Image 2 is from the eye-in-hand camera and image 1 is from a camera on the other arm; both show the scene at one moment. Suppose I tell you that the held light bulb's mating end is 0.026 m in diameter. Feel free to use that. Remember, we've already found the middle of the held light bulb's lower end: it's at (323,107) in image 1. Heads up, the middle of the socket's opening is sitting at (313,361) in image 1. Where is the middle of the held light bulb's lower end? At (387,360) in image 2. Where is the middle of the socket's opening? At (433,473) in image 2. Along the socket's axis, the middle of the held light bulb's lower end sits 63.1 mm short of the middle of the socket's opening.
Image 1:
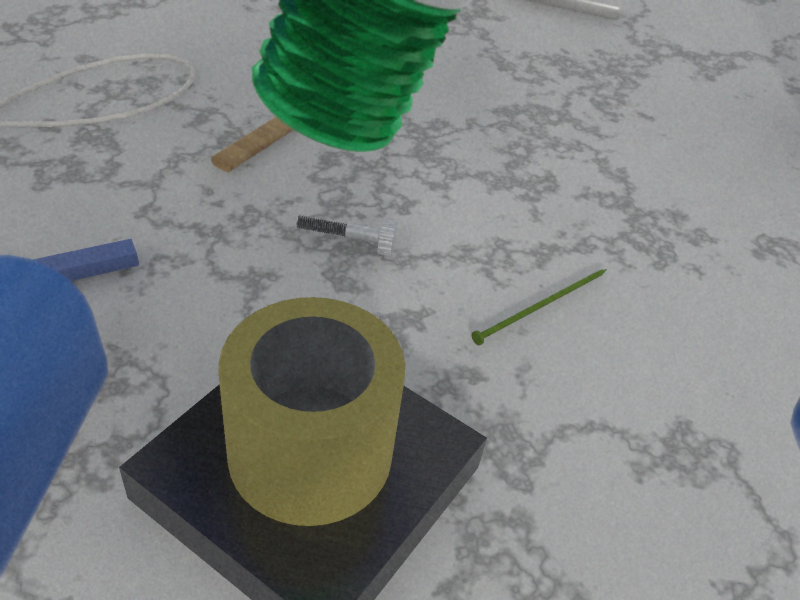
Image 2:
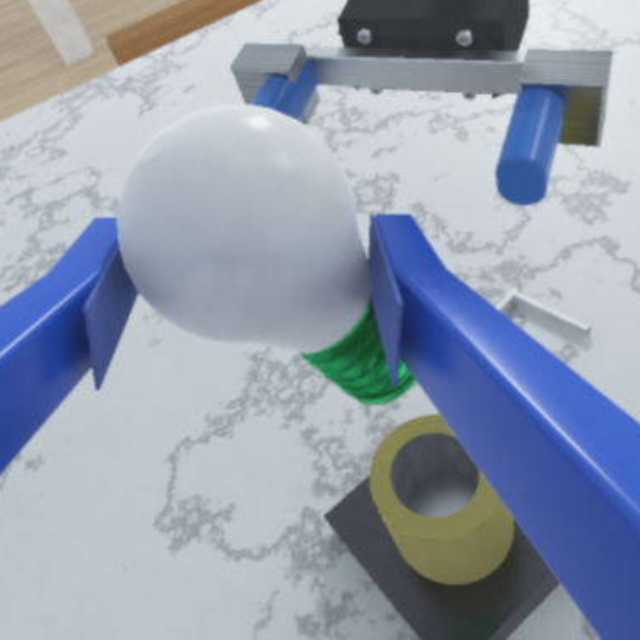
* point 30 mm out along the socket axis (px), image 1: (316,261)
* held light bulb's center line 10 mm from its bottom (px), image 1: (347,54)
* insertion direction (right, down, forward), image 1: [-0.10, 0.70, 0.70]
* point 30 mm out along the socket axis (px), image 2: (415,423)
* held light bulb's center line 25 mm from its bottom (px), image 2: (327,305)
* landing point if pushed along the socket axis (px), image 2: (431,477)
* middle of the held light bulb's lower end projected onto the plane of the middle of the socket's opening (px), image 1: (315,356)
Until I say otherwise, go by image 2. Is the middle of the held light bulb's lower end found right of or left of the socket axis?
left
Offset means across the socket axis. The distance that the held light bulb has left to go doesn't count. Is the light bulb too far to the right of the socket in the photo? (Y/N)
N
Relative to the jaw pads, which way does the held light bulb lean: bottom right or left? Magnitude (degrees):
38 deg right
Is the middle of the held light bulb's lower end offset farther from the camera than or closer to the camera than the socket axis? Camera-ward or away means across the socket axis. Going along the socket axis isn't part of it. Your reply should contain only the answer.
closer
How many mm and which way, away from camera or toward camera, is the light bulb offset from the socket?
1 mm toward the camera.
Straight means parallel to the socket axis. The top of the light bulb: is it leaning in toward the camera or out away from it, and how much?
Out away from the camera, 6 degrees
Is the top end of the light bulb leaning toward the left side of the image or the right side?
Left side
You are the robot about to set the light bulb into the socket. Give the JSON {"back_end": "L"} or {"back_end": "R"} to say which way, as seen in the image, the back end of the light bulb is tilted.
{"back_end": "L"}
